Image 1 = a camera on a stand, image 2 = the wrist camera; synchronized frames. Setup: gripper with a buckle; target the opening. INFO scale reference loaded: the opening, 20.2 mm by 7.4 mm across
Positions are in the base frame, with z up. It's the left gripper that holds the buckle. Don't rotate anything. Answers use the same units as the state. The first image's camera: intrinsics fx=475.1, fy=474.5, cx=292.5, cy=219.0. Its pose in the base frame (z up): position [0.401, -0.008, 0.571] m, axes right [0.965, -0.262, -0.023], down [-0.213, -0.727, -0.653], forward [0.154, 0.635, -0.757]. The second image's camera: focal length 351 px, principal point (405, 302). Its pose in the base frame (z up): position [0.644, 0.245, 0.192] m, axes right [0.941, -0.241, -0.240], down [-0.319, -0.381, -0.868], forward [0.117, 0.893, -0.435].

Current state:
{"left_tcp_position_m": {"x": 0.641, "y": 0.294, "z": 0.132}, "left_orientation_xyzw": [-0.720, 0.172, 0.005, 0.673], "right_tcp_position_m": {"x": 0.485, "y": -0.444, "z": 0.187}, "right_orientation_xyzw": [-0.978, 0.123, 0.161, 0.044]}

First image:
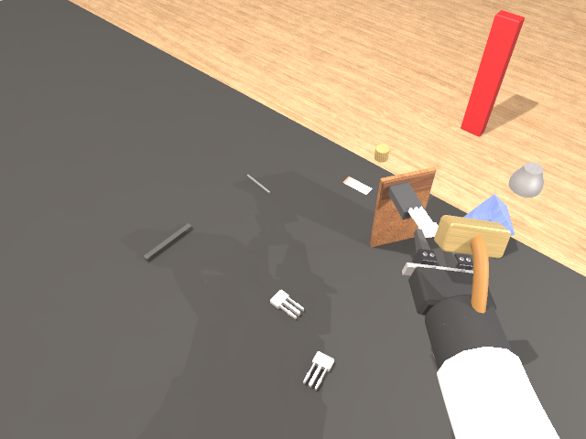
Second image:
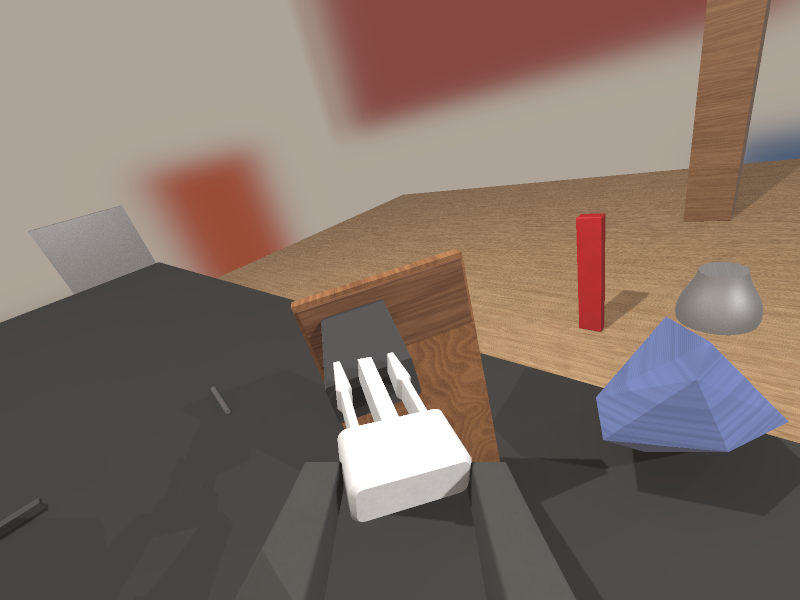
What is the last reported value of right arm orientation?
[-0.978, 0.123, 0.161, 0.044]
